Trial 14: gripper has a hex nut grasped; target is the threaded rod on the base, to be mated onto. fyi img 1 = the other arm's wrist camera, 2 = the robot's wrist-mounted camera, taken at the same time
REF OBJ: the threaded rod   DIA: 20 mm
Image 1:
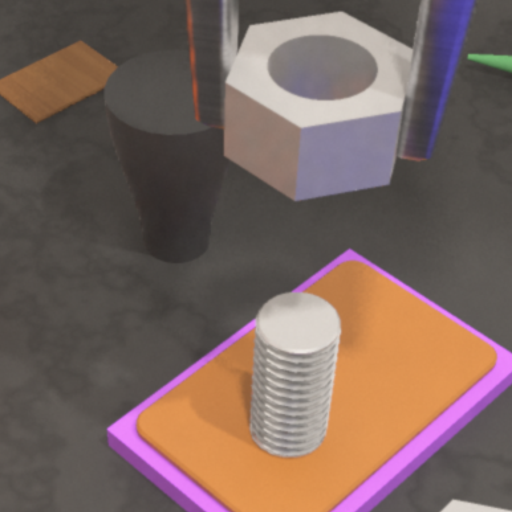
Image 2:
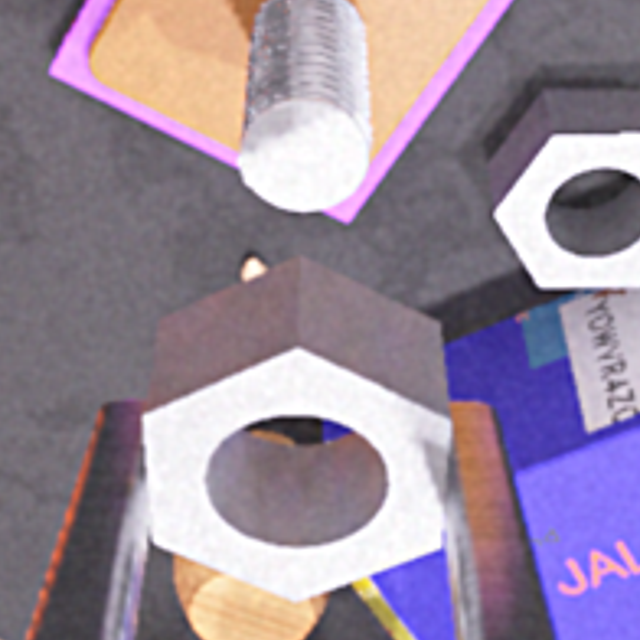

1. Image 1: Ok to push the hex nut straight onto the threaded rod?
Yes. It's lined up and straight, so push it straight on.
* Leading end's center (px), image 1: (315, 141)
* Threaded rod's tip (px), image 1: (298, 320)
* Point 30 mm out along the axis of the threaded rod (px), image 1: (307, 221)
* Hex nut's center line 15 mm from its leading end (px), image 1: (321, 75)
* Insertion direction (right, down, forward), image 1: [0.00, 0.62, 0.78]
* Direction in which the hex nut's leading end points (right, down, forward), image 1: [0.00, 0.62, 0.78]
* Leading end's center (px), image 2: (299, 381)
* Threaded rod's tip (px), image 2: (304, 157)
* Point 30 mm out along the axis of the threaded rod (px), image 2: (301, 277)
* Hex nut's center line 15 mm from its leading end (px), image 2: (297, 470)
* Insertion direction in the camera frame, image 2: [0.02, -0.56, 0.83]
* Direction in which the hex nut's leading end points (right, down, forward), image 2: [0.02, -0.56, 0.83]
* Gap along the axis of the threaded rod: 51 mm
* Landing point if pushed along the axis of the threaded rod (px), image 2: (304, 157)
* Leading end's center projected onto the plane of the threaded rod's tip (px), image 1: (298, 320)

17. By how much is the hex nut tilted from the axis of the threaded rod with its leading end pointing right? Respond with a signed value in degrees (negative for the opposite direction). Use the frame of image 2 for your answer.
0
